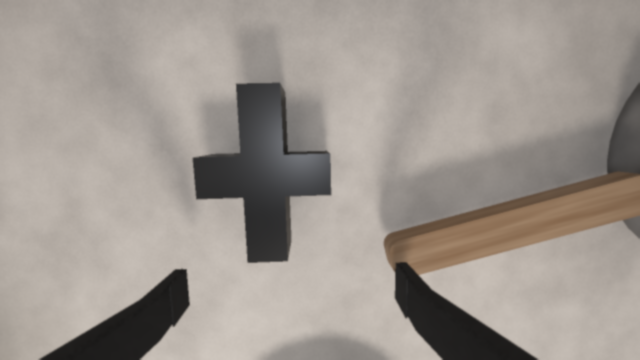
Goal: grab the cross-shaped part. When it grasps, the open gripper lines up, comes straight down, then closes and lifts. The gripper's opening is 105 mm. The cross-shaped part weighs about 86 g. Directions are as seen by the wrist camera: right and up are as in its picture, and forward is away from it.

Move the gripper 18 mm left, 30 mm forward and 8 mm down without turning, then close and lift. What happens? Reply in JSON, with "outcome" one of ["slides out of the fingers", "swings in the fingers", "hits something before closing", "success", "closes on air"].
{"outcome": "closes on air"}

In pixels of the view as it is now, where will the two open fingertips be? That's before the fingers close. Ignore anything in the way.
(180, 281) and (353, 276)
